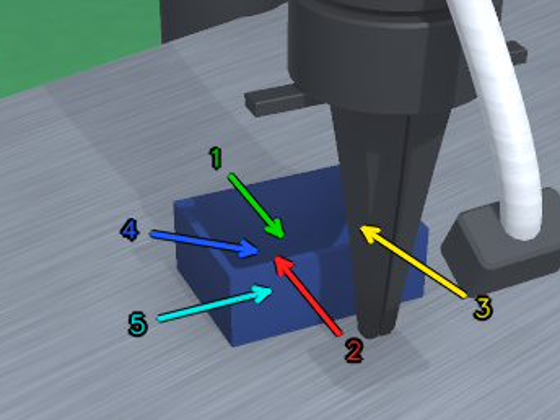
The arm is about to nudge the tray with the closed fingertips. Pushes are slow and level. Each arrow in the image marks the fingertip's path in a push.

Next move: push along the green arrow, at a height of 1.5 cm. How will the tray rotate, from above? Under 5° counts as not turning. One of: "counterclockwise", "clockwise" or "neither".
neither
